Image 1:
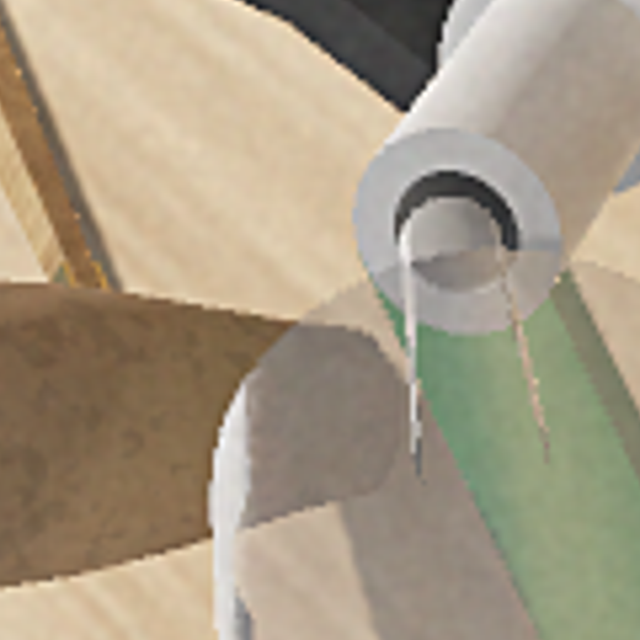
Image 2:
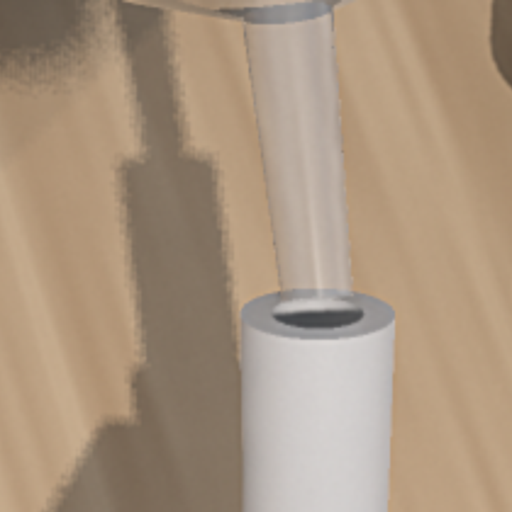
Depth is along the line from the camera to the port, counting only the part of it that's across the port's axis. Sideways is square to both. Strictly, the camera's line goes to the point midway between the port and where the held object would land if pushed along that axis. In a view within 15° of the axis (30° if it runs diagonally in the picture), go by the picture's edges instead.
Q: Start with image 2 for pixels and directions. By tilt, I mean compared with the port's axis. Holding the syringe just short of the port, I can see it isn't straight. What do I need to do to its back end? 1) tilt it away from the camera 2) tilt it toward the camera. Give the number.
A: 2

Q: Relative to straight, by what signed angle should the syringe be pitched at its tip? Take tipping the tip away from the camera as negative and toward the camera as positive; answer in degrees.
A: -21°

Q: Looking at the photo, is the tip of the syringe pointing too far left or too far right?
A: It's pointing too far right.
